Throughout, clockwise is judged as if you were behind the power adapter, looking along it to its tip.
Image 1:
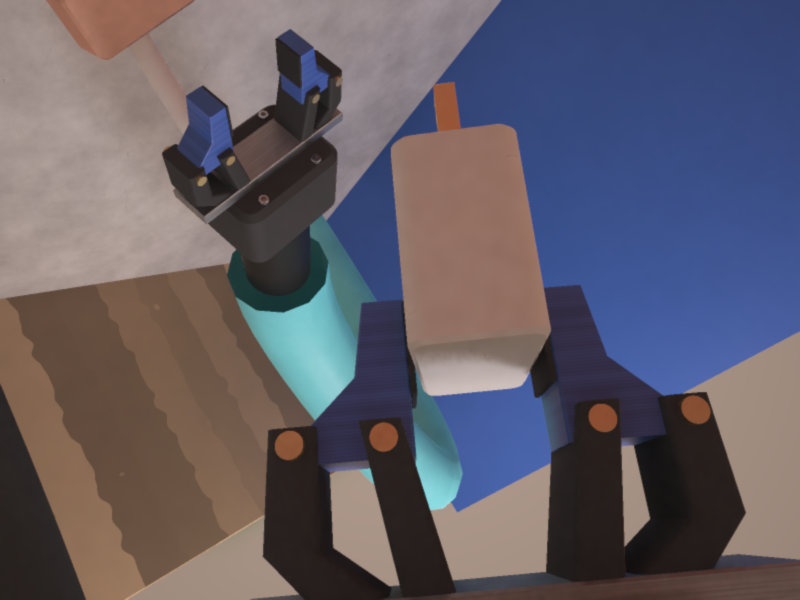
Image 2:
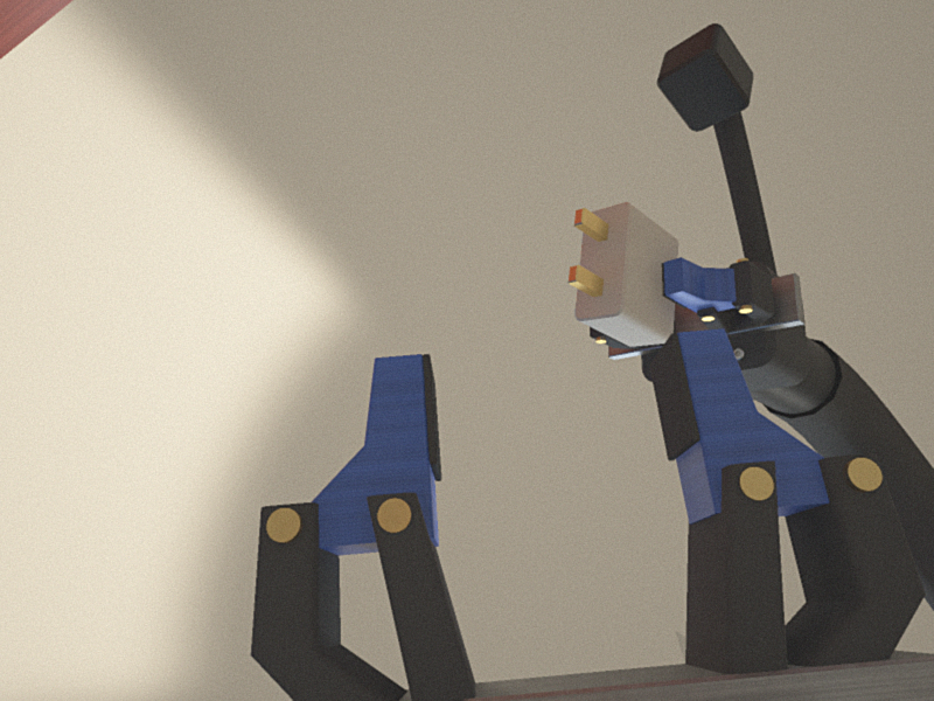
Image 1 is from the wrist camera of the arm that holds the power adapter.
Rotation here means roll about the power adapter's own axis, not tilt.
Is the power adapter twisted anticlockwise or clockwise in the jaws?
Anticlockwise

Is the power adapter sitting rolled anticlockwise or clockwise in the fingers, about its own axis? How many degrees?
Anticlockwise, 5.3°
